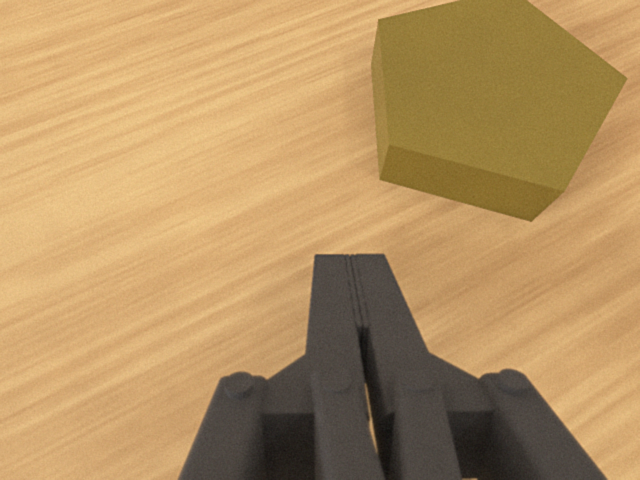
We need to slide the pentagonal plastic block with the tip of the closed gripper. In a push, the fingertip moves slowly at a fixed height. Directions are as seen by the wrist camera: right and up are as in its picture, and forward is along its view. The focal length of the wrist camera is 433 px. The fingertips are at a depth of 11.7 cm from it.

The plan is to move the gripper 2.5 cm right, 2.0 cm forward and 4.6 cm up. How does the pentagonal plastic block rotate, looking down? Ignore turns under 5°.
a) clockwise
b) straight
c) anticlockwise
a
